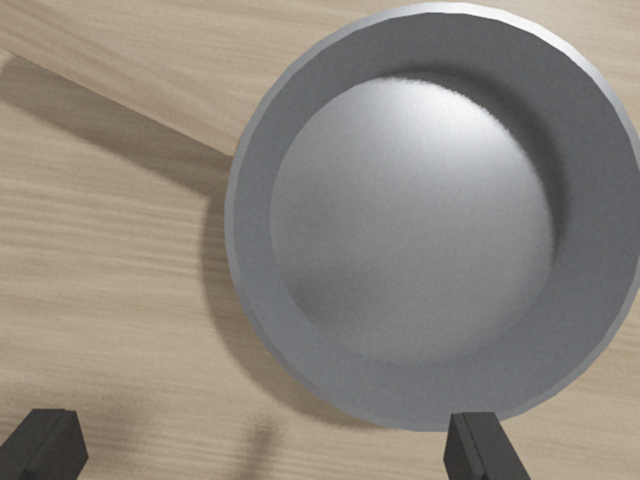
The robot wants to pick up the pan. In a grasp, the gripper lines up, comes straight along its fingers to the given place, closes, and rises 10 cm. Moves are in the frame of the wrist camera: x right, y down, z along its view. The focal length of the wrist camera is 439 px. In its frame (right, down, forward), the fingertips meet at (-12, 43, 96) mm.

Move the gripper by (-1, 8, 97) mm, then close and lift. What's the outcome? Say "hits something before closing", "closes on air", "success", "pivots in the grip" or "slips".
pivots in the grip
